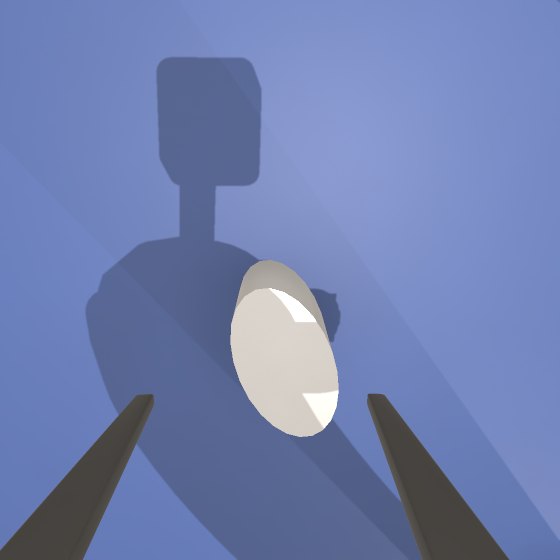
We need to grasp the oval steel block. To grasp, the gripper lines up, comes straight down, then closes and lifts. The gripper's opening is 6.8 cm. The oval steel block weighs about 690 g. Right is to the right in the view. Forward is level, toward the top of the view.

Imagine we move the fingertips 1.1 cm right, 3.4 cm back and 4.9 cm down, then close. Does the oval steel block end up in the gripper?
No

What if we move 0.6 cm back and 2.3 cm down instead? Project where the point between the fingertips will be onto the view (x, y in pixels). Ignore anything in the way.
(263, 379)

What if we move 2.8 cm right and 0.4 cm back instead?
(347, 409)
